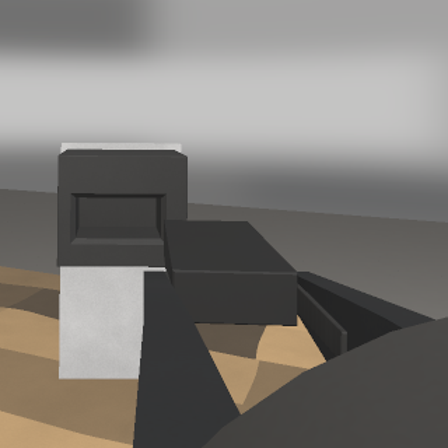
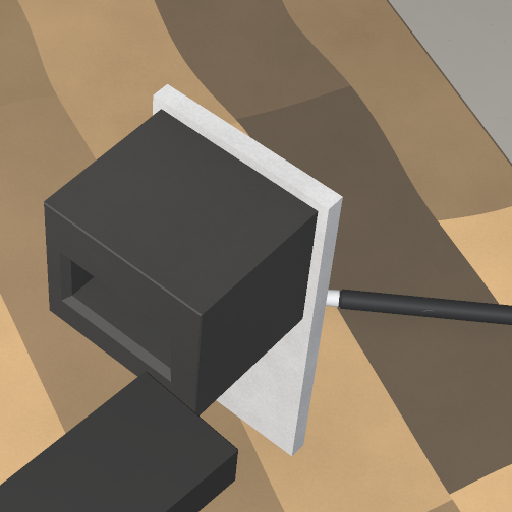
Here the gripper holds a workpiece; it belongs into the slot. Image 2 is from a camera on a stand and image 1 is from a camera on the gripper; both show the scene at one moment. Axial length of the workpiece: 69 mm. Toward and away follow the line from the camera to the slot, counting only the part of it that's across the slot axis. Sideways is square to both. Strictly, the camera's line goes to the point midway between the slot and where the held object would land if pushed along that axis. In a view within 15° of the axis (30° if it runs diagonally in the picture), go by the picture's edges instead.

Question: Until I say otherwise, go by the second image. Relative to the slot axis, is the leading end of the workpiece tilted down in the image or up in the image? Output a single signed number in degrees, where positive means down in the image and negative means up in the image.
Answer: 3
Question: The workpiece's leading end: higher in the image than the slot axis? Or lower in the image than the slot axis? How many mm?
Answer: lower, 32.7 mm
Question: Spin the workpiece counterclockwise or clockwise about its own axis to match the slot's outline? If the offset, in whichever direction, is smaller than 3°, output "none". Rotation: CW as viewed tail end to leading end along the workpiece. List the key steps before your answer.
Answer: Across its leading end, its midline runs from [147, 386] to [236, 463]
Matched to the slot, that would run from [147, 386] to [236, 463]
So it's rolled about 0°
=> none
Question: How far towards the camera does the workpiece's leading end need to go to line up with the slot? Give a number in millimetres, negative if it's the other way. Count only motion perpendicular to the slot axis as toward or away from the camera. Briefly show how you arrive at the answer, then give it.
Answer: Leading end at [191, 424], slot at [115, 316]
Gap along the axis ≈ 8.7 mm
Pushed straight in, it lands at [214, 402]
Its miss has a component of 16.1 px closer to the camera
Scale that way ≈ 1.77 px/mm
Offset = 16.1 / 1.77 = 9.1 mm
=> -9.1
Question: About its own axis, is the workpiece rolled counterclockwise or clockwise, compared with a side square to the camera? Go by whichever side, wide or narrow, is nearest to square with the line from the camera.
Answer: counterclockwise
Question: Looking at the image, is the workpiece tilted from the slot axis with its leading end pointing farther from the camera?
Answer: no
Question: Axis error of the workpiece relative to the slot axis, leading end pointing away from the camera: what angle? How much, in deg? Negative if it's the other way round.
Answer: -2
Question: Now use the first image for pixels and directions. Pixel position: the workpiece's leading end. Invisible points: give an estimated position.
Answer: [205, 238]
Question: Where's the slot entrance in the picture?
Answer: [118, 219]
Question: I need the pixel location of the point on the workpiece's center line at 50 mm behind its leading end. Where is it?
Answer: [224, 276]
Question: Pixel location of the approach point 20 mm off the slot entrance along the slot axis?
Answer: [119, 229]
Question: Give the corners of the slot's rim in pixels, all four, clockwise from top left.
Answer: [75, 198], [161, 198], [161, 239], [75, 239]
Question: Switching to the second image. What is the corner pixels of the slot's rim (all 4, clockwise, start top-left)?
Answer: [65, 260], [166, 334], [165, 373], [66, 299]
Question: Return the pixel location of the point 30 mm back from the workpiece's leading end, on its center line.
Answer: [102, 497]
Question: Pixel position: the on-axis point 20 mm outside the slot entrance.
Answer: [60, 363]
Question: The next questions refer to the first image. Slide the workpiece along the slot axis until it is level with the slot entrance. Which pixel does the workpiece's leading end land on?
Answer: [201, 233]
